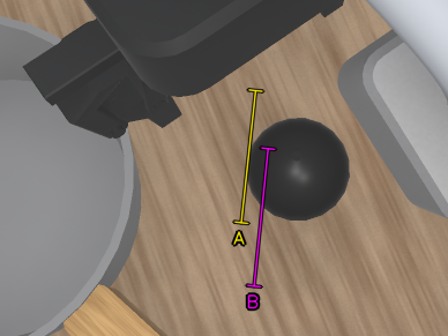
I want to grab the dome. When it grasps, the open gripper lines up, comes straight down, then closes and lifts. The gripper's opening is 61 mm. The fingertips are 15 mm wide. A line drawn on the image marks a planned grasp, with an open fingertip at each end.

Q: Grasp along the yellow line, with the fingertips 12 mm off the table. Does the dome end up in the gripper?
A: No
